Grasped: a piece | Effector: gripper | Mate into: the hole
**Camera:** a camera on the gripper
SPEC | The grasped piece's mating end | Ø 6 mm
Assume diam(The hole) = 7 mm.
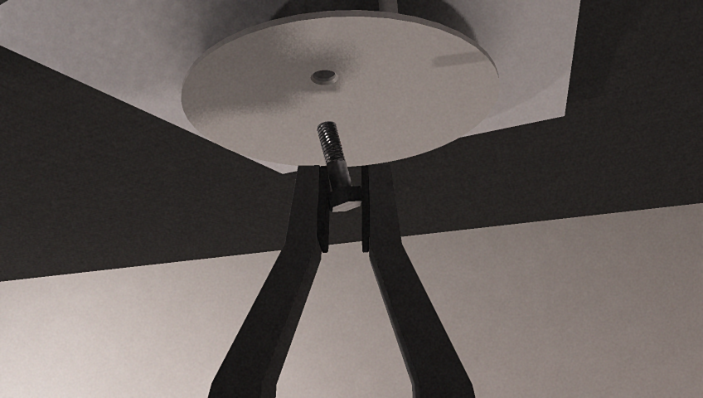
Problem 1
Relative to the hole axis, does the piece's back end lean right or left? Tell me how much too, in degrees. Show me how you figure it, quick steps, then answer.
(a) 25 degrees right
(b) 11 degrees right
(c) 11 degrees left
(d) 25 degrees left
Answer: Leading end at [326, 125]
20 mm back along its center line: [342, 188]
If it were straight, that would be at [328, 191]
The difference has a component of 13.6 px right
At about 3.54 px/mm, that's 13.6 / 3.54 = 3.8 mm
Its back end leans asin(3.8 / 20) = 11° that way, so its leading end points left
Final answer: b
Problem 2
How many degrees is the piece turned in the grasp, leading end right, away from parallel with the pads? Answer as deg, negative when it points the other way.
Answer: -14
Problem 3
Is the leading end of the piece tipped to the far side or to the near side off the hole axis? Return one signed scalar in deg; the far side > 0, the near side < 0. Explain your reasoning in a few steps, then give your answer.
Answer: If it were straight, the piece would be seen about 65° from end-on
It's seen about 63° from end-on
Its back end leans 65 - 63 = 2° to the near side, so its leading end points to the far side
Final answer: 2
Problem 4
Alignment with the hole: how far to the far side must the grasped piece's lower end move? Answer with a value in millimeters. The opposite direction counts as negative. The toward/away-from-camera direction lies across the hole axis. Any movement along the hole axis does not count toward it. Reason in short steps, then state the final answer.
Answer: Leading end at [326, 125], hole at [324, 77]
Gap along the axis ≈ 16.3 mm
Pushed straight in, it lands at [324, 76]
Its miss has a component of 1.6 px to the near side
Scale that way ≈ 1.77 px/mm
Offset = 1.6 / 1.77 = 0.9 mm
Final answer: 0.9
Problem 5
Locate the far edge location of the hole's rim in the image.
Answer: [324, 83]
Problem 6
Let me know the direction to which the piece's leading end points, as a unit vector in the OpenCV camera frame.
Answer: [-0.24, -0.93, 0.27]
